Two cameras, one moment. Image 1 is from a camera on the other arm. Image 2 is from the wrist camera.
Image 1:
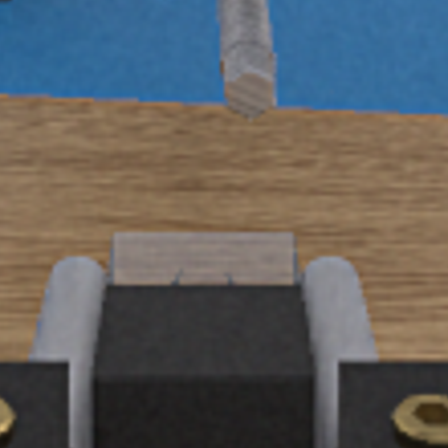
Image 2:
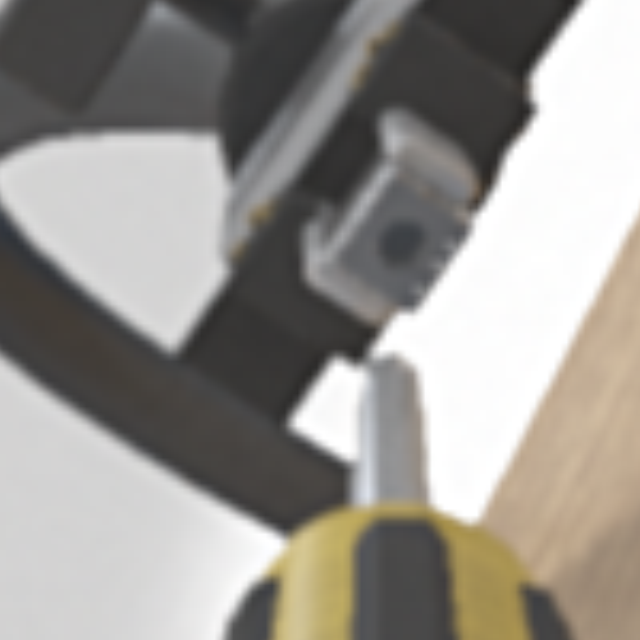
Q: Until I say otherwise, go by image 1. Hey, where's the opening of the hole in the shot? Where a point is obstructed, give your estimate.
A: (203, 307)
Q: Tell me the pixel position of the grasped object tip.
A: (250, 94)
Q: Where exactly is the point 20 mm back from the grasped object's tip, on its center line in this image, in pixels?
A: (245, 41)
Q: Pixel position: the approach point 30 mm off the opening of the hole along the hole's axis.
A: (203, 175)
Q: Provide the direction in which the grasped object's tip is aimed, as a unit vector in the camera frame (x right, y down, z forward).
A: [0.00, 0.22, -0.98]
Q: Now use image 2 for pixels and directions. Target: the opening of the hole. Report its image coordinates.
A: (403, 246)
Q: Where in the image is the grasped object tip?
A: (391, 379)
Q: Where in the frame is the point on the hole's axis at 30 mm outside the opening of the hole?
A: (417, 295)
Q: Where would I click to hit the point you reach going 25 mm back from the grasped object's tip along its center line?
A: (392, 437)
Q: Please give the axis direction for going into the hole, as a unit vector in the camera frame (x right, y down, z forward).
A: [-0.05, -0.21, 0.98]
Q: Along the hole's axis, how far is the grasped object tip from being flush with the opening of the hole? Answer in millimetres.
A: 53.8 mm
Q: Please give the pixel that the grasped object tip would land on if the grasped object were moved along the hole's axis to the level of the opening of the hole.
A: (371, 276)
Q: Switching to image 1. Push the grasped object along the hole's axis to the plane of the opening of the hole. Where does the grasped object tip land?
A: (271, 294)
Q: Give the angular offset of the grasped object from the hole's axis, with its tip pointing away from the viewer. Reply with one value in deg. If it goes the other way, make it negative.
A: 3
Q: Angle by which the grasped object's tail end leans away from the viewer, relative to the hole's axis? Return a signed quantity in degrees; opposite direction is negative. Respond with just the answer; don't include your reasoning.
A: -3
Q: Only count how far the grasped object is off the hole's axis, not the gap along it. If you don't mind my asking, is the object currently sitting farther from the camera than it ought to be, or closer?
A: closer
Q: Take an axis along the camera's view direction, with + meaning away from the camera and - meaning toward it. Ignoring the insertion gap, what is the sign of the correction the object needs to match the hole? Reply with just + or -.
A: +
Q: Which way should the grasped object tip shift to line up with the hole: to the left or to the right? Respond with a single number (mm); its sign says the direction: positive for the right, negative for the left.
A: -6.1
